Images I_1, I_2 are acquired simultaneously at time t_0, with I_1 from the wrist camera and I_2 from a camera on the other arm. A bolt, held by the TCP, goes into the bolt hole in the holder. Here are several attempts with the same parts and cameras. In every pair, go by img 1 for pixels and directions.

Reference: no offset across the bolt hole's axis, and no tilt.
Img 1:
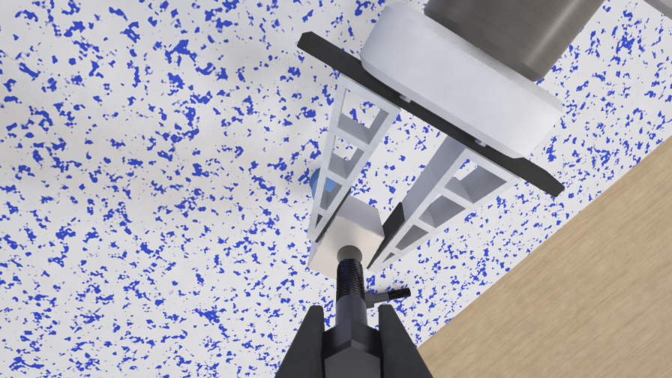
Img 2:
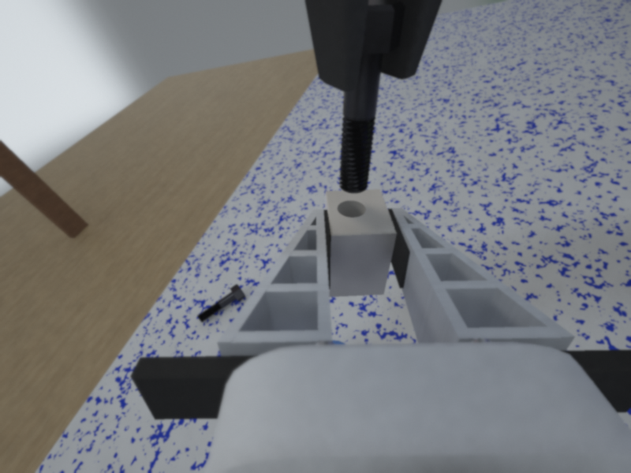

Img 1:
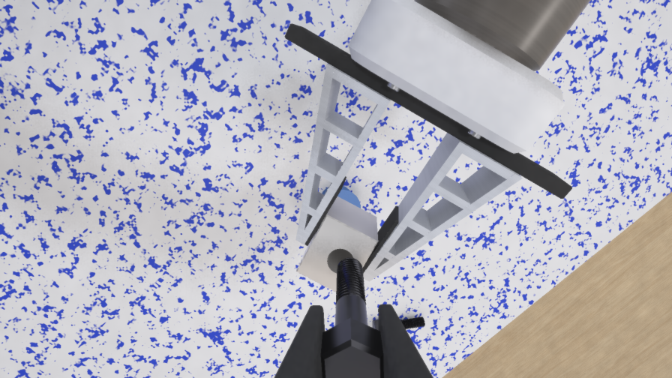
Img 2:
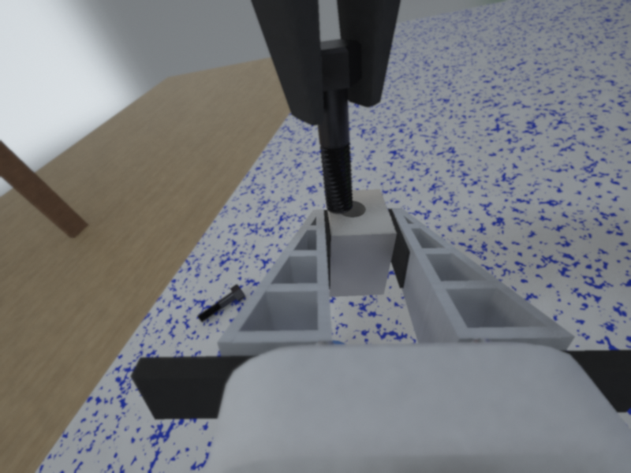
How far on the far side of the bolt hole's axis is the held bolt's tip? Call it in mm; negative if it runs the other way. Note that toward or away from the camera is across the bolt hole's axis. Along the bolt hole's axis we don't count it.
2.3

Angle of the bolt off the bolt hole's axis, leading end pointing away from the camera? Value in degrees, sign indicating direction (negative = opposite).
-5
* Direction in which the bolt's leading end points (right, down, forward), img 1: [0.04, -0.30, 0.95]

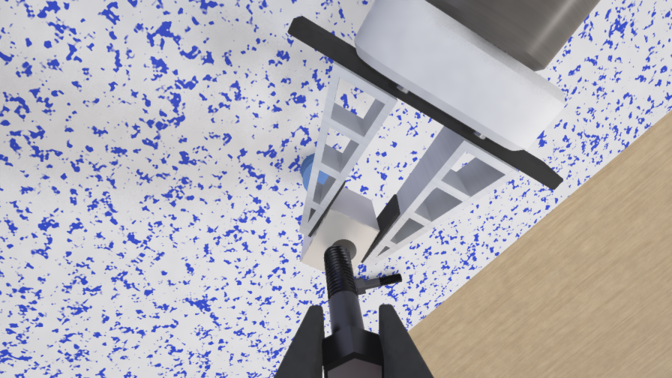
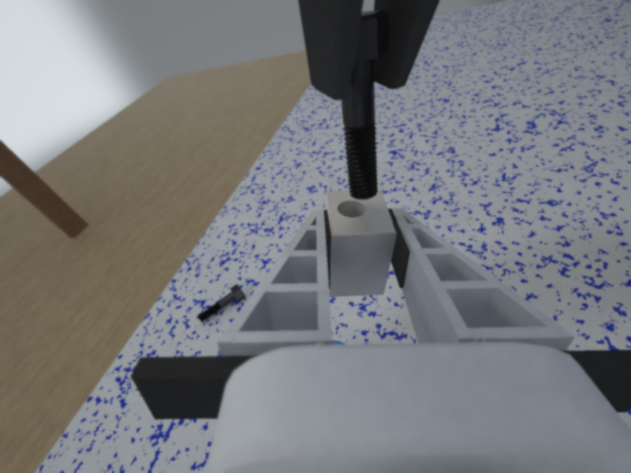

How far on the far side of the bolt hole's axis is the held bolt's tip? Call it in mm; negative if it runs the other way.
-3.1

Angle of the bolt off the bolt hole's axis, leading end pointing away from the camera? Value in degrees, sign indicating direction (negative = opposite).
-8
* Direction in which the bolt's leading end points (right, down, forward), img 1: [-0.07, -0.46, 0.88]

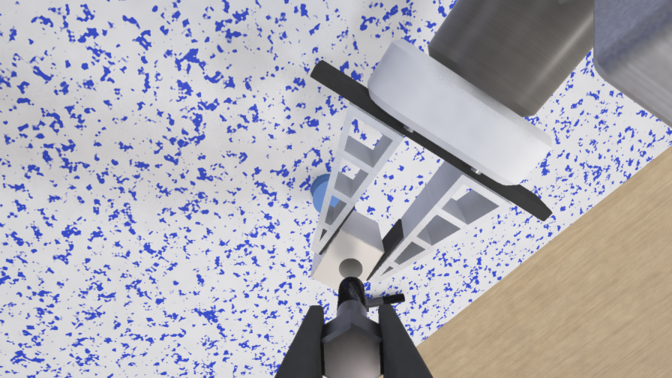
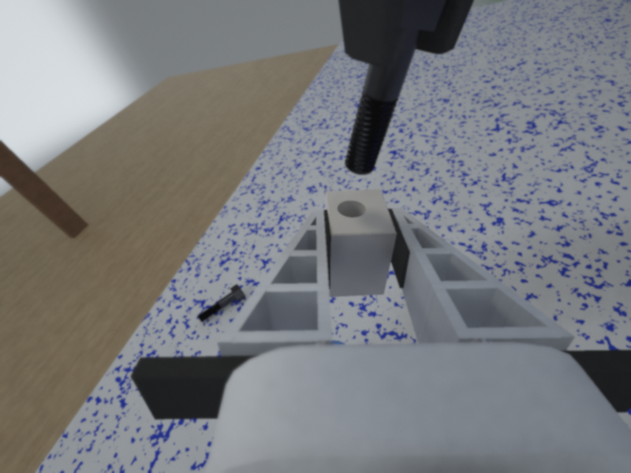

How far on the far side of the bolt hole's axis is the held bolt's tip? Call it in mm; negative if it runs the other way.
-2.5

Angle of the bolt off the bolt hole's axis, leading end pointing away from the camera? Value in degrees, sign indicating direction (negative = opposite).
13
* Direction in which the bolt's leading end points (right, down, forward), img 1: [0.06, -0.08, 1.00]

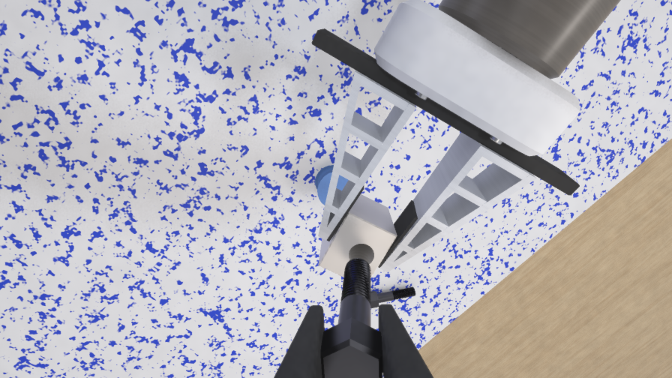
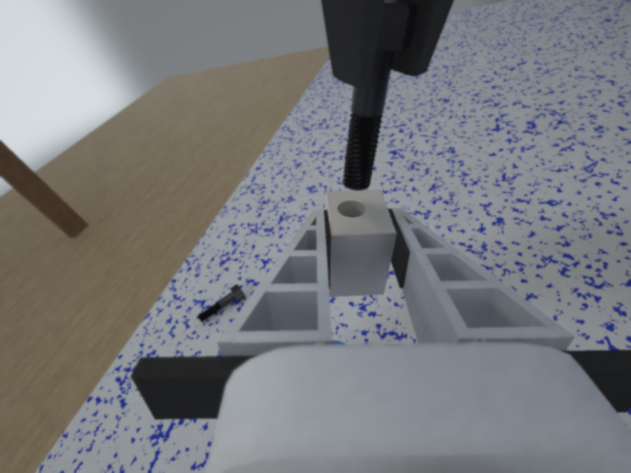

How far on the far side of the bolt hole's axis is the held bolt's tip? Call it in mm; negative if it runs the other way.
0.8

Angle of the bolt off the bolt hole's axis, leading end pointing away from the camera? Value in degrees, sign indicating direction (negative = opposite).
0
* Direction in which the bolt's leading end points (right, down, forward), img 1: [0.11, -0.30, 0.95]
